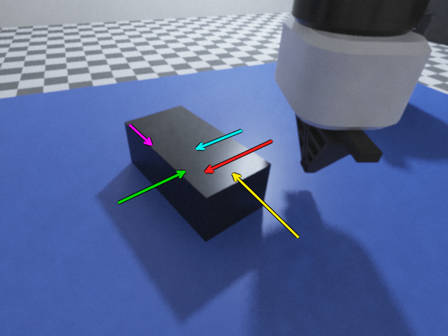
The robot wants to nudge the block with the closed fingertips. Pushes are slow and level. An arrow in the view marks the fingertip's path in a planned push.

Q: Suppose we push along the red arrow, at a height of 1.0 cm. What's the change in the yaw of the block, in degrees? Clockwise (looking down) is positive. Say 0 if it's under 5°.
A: 31
